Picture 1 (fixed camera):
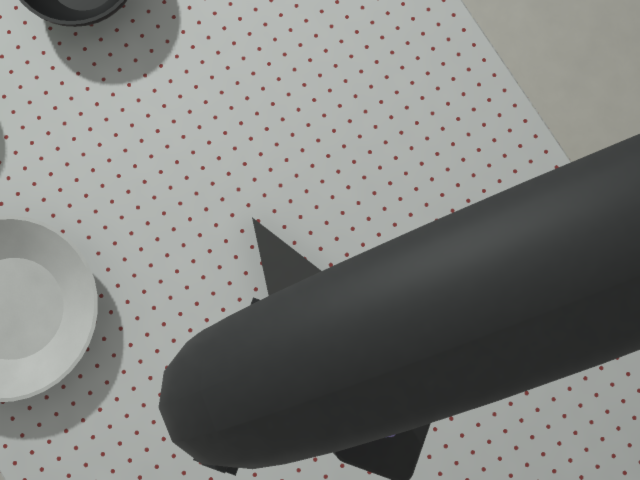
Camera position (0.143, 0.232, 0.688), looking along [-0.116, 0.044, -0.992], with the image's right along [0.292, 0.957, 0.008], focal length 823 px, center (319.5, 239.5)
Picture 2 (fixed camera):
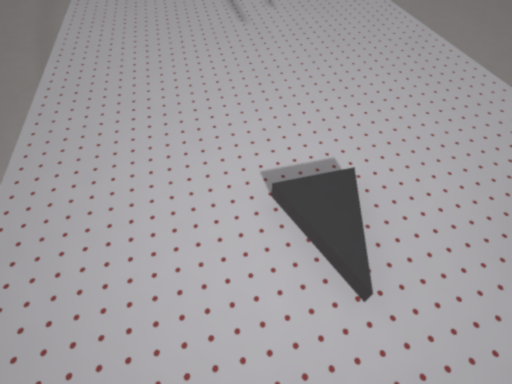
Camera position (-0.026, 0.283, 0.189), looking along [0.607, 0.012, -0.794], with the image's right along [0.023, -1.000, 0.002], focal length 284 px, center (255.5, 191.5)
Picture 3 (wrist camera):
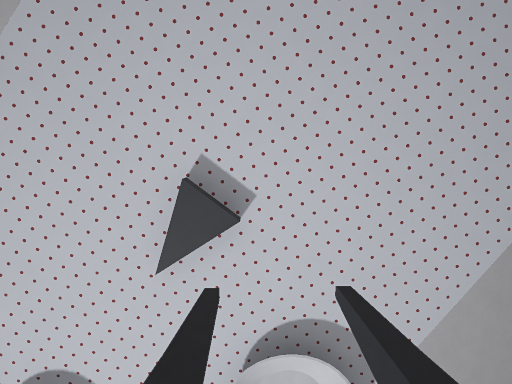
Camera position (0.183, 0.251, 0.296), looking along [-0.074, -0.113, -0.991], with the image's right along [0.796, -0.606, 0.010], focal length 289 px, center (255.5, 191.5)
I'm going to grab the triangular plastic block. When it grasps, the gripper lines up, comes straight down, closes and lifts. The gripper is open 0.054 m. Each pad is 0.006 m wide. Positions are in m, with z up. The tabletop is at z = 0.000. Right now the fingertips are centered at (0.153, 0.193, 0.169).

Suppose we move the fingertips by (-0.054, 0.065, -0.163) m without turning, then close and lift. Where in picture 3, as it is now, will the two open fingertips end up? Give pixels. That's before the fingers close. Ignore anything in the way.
(155, 198) and (209, 197)

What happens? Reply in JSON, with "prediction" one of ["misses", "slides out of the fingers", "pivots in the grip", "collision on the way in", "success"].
{"prediction": "collision on the way in"}

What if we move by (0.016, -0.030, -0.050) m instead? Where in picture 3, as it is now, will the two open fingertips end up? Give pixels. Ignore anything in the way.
(277, 275) and (361, 274)

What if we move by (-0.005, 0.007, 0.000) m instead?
(201, 287) and (317, 285)

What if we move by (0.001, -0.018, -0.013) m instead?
(245, 304) and (348, 303)

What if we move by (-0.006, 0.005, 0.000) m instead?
(203, 292) and (319, 290)
